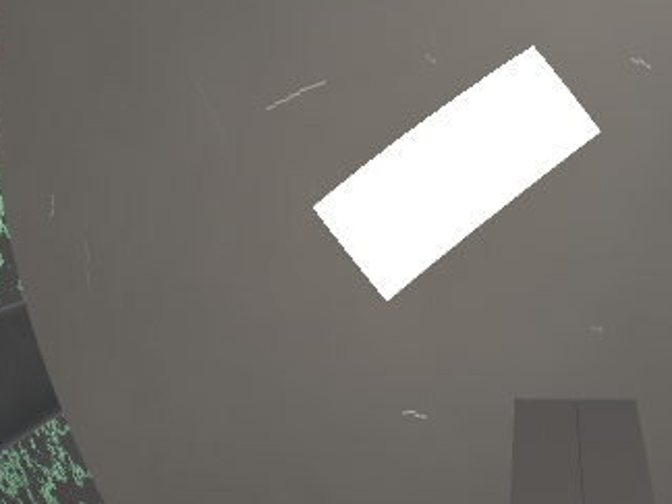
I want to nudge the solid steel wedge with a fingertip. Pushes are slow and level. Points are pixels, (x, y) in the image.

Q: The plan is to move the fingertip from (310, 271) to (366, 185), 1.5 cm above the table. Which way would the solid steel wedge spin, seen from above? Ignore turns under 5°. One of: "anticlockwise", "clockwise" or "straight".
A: clockwise
